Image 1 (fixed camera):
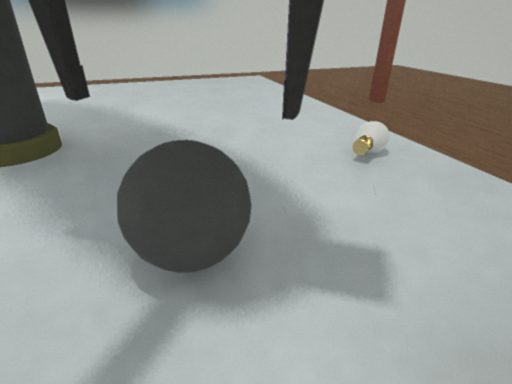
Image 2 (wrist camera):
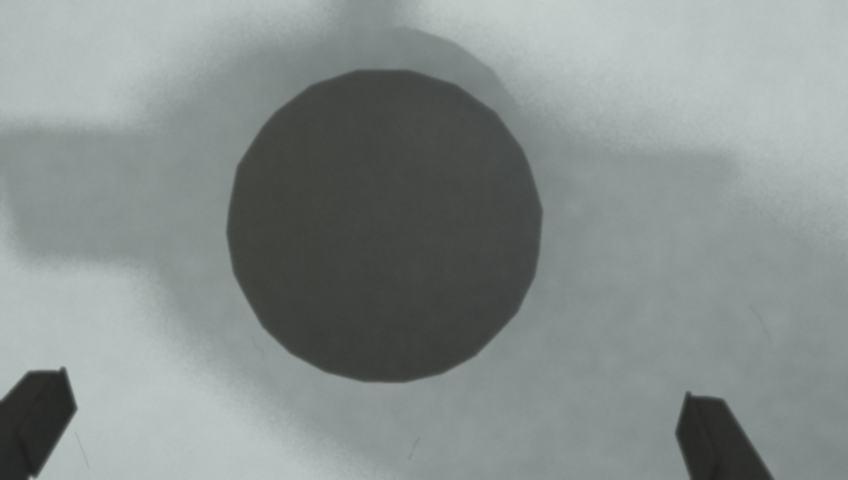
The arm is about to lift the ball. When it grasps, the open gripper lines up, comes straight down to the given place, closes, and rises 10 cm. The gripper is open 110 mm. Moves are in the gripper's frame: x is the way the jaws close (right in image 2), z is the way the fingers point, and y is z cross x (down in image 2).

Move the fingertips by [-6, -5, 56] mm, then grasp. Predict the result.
It's held firmly, and lifts cleanly.

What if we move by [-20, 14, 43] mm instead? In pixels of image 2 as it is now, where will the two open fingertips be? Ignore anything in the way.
[81, 306] and [539, 324]

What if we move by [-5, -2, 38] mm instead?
[121, 261] and [614, 280]

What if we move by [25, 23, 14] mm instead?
[239, 430] and [760, 452]

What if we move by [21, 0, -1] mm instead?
[187, 395] and [801, 420]

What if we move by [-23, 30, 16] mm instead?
[29, 436] and [527, 456]

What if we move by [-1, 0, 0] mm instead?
[66, 387] and [674, 412]
